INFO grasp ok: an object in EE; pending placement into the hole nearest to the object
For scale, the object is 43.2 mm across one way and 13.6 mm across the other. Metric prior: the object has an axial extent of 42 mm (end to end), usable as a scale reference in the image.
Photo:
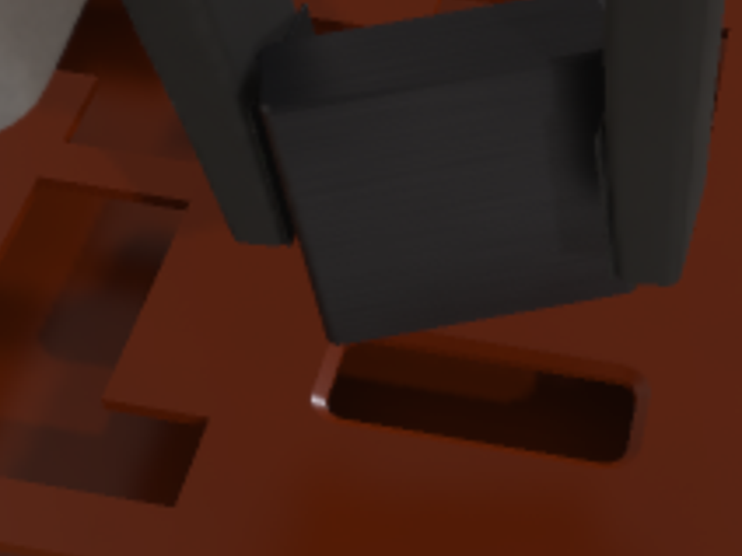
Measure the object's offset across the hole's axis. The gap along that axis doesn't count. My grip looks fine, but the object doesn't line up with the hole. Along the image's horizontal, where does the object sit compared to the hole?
To the left of it.
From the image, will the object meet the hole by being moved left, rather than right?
No
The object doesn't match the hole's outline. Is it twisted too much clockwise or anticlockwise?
anticlockwise
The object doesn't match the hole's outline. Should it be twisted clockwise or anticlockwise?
clockwise
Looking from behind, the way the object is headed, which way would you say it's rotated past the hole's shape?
Counterclockwise.
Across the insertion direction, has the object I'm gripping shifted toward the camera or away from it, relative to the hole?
It has shifted toward the camera.
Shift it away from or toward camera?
Away
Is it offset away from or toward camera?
Toward
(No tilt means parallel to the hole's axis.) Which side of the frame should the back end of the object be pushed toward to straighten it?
Right
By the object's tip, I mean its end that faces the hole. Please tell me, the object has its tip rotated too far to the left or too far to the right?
Too far to the right.
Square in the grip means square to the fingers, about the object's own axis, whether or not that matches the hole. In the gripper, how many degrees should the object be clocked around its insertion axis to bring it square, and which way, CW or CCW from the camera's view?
22° CW
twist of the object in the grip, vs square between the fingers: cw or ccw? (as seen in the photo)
ccw
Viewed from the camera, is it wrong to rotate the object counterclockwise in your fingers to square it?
Yes
